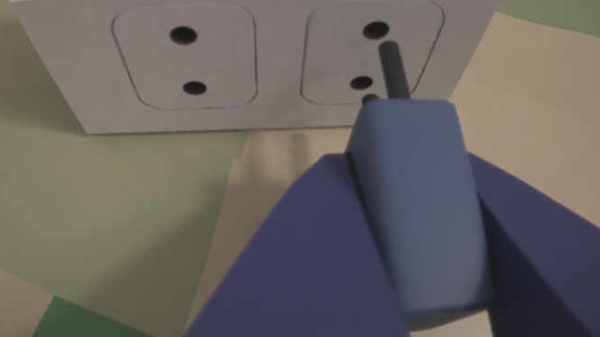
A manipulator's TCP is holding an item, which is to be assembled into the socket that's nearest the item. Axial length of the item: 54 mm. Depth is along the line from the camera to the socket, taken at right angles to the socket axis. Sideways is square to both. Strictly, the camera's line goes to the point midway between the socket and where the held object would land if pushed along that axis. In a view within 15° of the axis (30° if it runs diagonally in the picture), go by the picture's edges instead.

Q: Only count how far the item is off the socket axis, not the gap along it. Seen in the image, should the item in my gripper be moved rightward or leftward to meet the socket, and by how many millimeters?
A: Leftward, 1.5 mm
